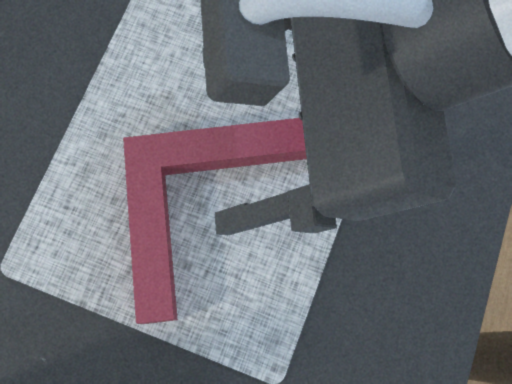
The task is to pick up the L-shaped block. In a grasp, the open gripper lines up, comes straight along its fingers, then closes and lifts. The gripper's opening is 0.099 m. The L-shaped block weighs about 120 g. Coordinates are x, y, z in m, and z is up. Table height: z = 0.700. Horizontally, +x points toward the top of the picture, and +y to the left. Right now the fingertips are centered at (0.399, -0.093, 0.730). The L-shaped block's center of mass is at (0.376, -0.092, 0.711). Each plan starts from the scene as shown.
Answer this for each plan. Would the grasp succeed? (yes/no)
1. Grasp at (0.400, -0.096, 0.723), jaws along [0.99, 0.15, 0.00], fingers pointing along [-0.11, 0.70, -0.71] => yes
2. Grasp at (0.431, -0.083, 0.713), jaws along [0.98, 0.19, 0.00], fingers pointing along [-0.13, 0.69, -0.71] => yes
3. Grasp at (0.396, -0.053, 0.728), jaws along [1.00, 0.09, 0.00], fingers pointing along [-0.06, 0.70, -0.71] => no
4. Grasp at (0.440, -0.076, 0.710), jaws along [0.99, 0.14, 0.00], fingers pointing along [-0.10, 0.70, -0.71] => no
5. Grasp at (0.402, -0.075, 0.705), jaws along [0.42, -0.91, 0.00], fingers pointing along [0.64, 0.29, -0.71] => no
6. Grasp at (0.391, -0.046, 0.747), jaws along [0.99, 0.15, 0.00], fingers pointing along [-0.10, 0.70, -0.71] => no
